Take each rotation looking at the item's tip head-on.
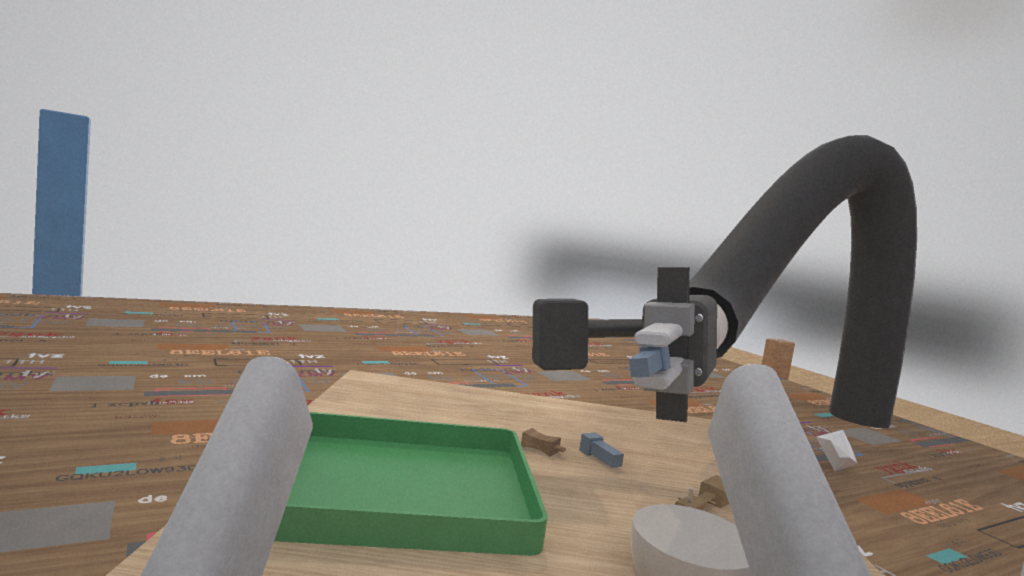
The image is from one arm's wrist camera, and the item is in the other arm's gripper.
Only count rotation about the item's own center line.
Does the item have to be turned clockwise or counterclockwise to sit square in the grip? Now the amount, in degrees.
clockwise, 8.0°
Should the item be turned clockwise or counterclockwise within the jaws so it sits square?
clockwise
